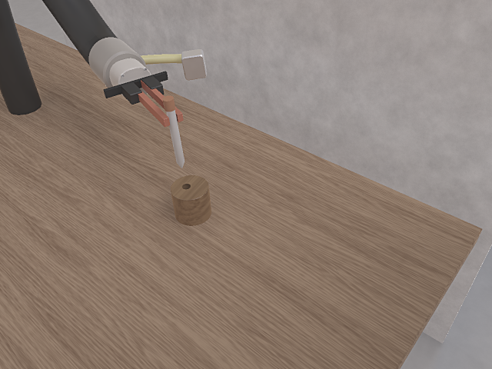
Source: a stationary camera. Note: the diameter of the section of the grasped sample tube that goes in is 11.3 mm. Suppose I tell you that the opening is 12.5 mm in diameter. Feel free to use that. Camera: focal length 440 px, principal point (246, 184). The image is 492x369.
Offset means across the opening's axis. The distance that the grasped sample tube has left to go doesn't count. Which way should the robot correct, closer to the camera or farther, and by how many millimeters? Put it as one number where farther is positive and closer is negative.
-6.3 mm
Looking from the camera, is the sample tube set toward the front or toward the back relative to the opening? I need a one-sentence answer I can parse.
It is set toward the back.
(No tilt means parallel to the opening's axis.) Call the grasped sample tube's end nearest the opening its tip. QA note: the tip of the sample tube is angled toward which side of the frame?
Right
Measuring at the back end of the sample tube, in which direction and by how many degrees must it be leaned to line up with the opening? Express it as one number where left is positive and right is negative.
-2°
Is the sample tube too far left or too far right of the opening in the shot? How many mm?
Left, 2.4 mm
